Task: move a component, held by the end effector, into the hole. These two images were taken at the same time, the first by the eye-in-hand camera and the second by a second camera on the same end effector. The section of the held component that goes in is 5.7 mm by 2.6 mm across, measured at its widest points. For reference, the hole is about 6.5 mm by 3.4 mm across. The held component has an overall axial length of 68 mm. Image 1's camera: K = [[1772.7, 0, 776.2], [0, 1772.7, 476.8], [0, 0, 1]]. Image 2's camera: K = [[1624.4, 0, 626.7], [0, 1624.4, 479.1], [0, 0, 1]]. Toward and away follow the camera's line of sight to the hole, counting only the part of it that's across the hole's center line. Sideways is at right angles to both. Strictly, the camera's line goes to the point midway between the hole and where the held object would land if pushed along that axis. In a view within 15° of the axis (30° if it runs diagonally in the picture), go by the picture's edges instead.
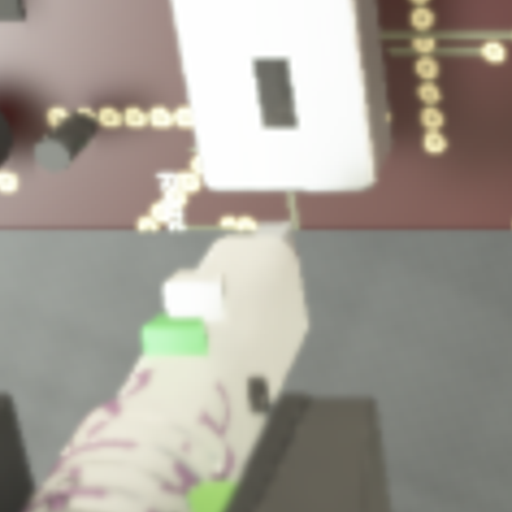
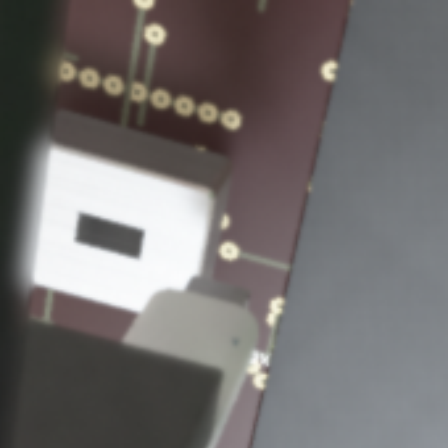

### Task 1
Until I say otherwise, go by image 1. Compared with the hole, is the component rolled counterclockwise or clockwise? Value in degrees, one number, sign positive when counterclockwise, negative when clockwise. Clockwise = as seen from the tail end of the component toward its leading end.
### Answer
0
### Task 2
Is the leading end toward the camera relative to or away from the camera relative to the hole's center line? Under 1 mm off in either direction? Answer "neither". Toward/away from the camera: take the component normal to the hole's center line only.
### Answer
Away
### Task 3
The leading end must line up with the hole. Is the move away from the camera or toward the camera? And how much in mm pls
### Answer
Toward, 9.6 mm
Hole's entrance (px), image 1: (275, 92)
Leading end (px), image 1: (281, 251)
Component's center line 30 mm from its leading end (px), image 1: (186, 424)
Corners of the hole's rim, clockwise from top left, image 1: (249, 55), (289, 55), (300, 129), (260, 129)
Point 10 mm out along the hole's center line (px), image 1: (246, 134)
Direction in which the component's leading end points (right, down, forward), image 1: [-0.01, -0.52, 0.85]
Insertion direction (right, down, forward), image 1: [-0.01, -0.52, 0.85]
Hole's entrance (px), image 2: (109, 236)
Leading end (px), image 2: (219, 294)
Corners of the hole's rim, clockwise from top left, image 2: (78, 210), (145, 229), (140, 260), (73, 242)
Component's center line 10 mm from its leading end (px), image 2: (195, 340)
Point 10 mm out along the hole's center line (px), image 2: (80, 278)
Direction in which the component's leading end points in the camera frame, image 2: [0.00, -0.51, 0.86]
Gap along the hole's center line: 6.2 mm
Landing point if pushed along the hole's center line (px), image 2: (233, 267)
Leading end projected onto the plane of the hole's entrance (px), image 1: (297, 223)
